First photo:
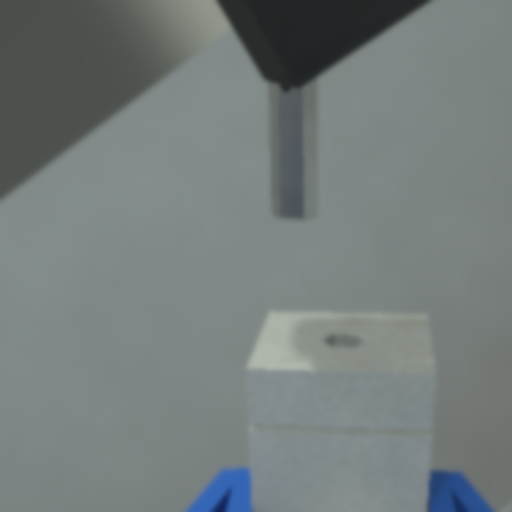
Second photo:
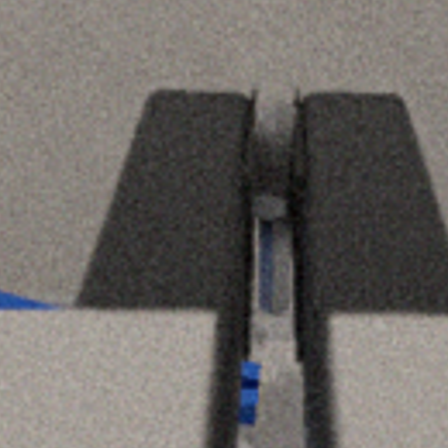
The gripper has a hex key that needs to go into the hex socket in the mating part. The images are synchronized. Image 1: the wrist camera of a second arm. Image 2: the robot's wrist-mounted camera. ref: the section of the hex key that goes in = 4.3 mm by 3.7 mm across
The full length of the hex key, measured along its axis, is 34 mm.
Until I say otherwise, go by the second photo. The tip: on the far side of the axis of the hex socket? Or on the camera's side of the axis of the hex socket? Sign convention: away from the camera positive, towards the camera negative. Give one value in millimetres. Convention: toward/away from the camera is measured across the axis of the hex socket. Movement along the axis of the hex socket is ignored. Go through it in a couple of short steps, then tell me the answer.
The second photo: tip at (274, 303), hex socket at (328, 404)
The first photo: tip at (294, 217), hex socket at (344, 339)
Let g be the gap along the axis, d the offset away from the second photo's camera, and s the offset to the right in the second photo
s ≈ -7.2 mm
In the second photo it looks 11.6 mm out along the axis: 0.54 g + 0.84 d + 0.03 s = 11.6
In the first photo it looks 11.3 mm out along the axis: 0.94 g + 0.35 s = 11.3
Solving: g = 14.7 mm, d = 4.6 mm
Final answer: +4.6
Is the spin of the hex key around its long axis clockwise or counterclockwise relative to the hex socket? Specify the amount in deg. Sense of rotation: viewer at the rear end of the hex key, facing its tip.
1° clockwise
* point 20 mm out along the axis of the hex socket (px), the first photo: (347, 148)
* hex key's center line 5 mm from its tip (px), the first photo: (293, 161)
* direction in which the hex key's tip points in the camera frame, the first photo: [0.00, 0.91, 0.42]
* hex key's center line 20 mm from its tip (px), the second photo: (275, 197)
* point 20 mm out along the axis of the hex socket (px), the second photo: (334, 312)
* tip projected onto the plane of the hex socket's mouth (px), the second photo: (273, 371)
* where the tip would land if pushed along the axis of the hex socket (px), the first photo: (296, 363)
